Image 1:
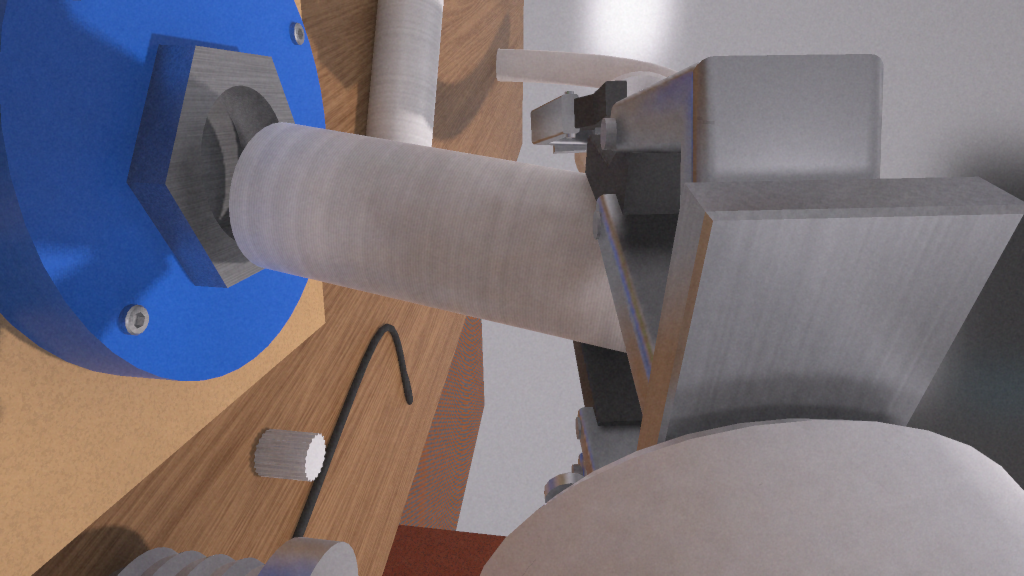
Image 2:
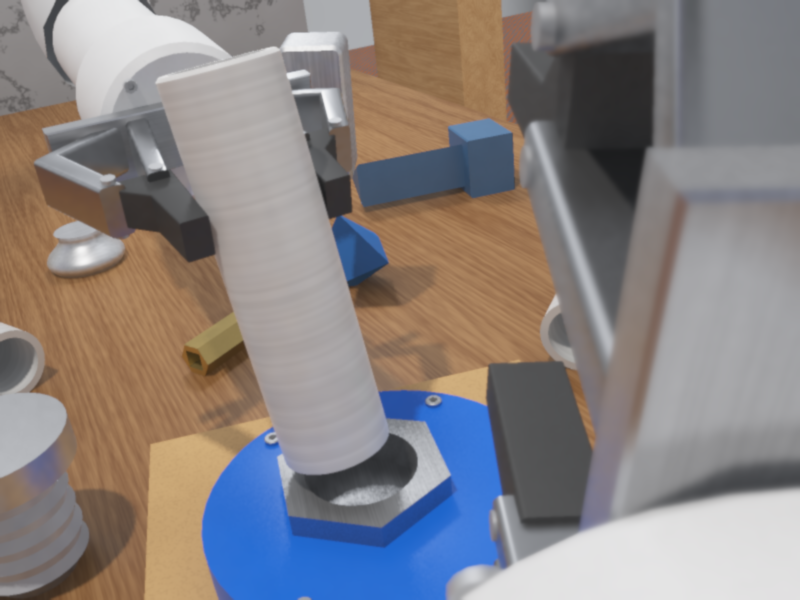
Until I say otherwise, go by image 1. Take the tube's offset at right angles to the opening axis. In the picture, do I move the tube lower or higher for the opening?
Move it higher in the picture.

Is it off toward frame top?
No

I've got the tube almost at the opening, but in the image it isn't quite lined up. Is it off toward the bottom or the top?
bottom

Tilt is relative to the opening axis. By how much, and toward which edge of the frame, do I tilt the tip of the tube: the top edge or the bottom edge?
7.2° toward the bottom edge

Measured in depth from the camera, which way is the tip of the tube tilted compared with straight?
Away from the camera

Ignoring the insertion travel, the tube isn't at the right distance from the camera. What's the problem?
It's too close to the camera.
